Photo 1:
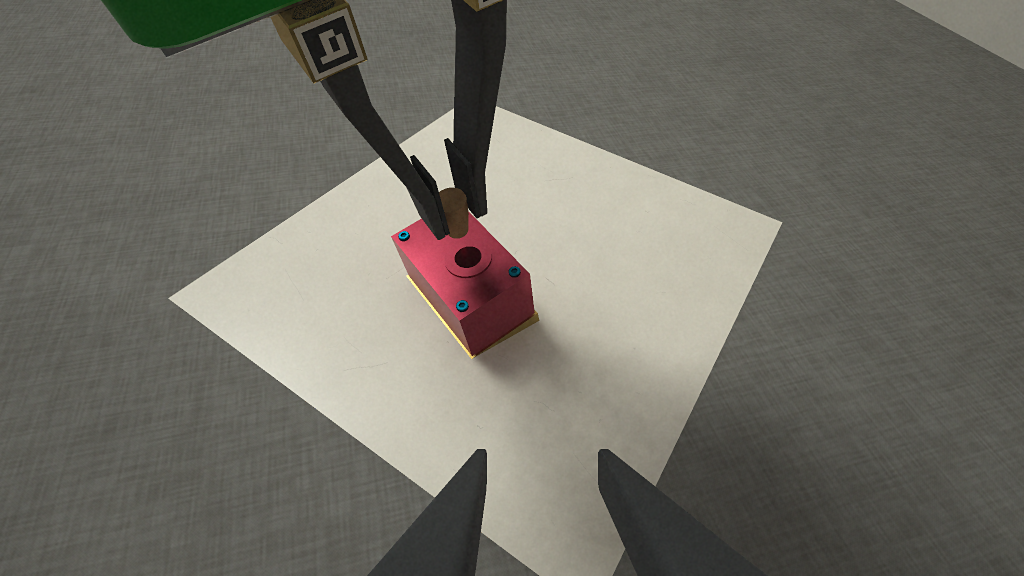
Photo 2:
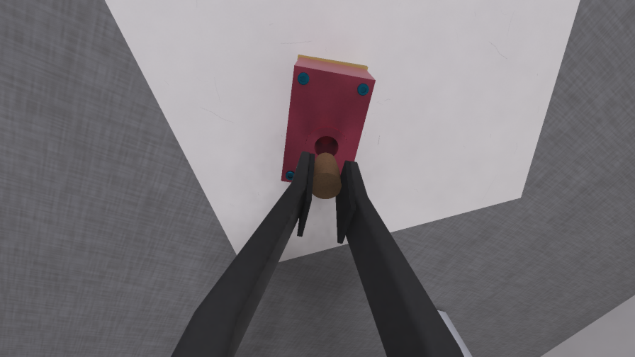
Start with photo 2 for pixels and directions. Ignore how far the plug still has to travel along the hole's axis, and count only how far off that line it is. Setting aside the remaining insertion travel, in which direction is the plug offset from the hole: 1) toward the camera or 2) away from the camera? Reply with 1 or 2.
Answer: 1

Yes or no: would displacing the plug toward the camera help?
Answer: No

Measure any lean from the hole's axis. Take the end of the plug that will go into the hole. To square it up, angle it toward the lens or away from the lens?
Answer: Away from the lens
